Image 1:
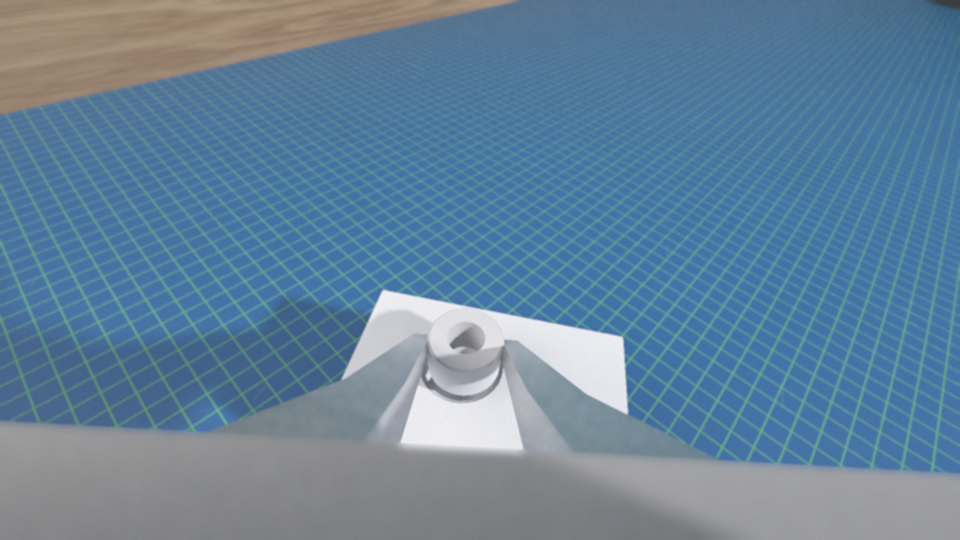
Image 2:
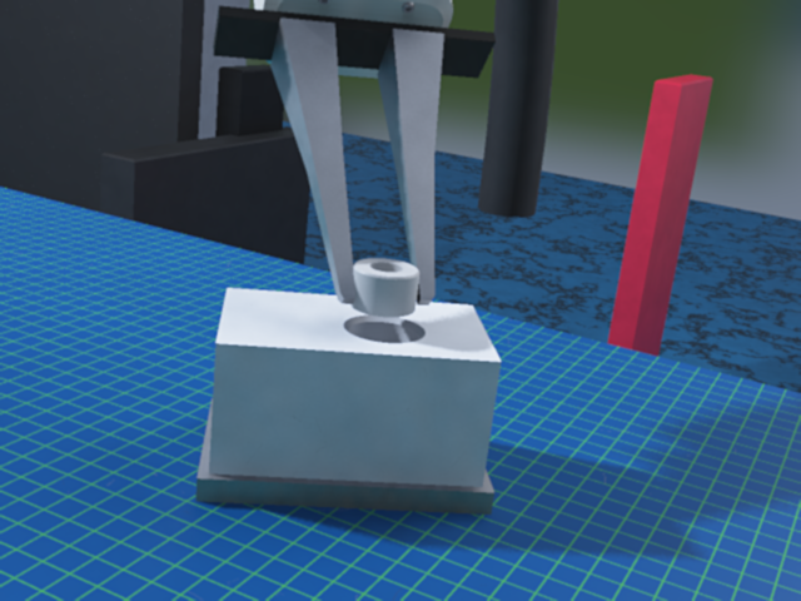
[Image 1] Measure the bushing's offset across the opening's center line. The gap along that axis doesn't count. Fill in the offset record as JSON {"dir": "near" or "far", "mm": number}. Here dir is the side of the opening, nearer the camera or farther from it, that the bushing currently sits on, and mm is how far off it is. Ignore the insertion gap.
{"dir": "near", "mm": 4}
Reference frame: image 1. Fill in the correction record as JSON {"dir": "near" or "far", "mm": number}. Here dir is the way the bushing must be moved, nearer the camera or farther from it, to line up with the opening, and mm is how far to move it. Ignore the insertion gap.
{"dir": "far", "mm": 4}
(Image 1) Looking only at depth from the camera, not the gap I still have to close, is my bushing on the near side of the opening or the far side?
It's on the near side.
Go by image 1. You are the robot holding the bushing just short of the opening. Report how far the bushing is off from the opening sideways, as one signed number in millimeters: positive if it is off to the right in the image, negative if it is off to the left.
+1 mm
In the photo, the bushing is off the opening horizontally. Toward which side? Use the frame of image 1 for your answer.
The right side
